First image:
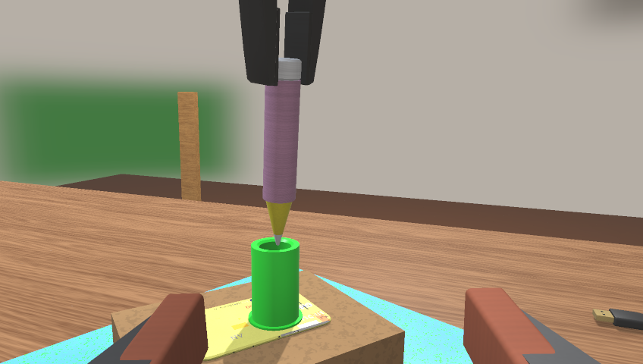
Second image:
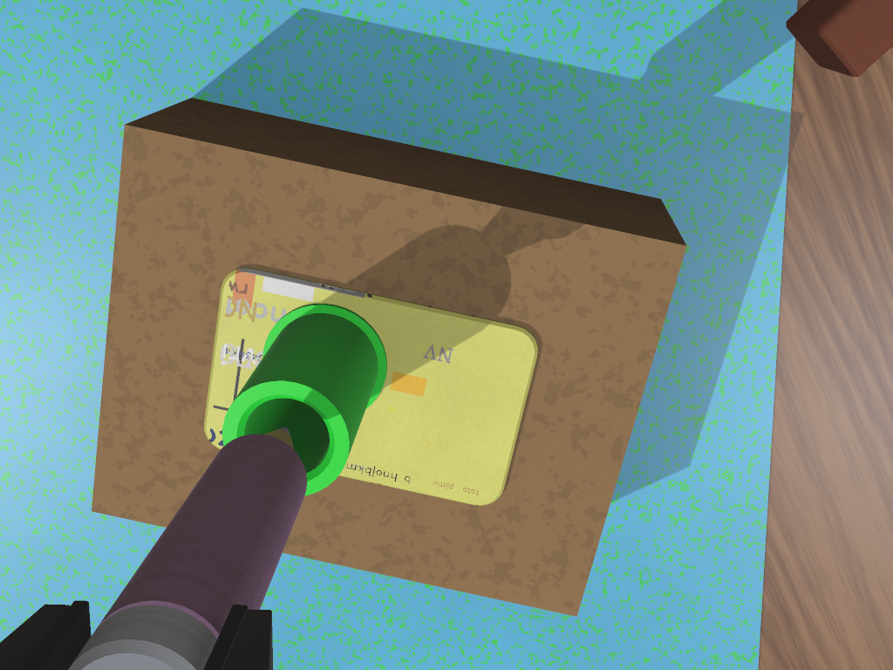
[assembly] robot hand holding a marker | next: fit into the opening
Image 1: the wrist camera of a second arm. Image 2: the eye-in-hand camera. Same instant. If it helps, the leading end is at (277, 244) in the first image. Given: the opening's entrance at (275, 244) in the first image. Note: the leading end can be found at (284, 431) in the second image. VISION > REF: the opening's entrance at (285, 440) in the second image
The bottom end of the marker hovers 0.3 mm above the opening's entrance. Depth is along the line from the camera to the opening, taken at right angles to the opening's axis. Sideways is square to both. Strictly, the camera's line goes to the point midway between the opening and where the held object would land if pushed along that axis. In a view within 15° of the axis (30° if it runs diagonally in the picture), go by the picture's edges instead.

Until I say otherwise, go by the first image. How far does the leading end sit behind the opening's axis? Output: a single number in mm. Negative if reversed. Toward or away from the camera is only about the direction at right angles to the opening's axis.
-1.6
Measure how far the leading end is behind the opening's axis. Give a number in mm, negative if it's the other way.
-1.6
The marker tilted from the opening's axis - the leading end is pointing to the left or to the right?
left
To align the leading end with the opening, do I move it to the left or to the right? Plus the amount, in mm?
left, 1.3 mm
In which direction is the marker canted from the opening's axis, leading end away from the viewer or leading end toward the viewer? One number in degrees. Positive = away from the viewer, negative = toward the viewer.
8
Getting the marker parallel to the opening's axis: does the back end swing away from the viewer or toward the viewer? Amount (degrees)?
away, 8°
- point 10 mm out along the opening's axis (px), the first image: (275, 226)
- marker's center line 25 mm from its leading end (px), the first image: (279, 200)
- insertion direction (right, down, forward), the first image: [-0.02, 0.98, 0.17]
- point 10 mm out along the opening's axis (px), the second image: (273, 463)
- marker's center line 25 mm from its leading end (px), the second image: (260, 477)
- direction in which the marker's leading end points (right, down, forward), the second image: [0.01, -0.22, 0.97]
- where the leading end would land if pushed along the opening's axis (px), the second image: (285, 430)
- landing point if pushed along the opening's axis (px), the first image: (277, 245)
